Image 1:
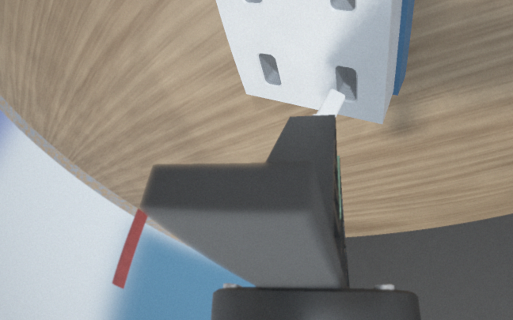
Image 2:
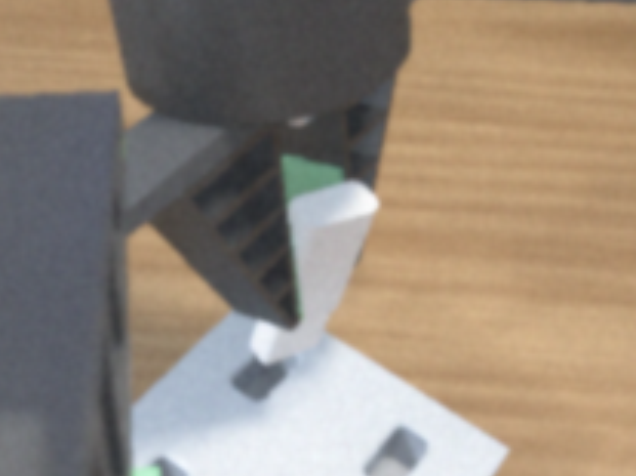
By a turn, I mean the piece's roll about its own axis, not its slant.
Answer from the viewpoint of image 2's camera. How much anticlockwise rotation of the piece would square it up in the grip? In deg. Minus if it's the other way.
23

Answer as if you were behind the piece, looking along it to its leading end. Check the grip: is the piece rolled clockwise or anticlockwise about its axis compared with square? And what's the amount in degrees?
Clockwise, 23°

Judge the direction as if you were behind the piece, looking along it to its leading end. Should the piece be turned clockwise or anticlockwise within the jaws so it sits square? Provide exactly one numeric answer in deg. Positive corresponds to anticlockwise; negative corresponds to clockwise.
23

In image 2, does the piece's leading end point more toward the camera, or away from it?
Away

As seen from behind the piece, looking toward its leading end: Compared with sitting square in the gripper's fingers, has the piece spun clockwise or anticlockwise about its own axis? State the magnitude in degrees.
Clockwise, 23°
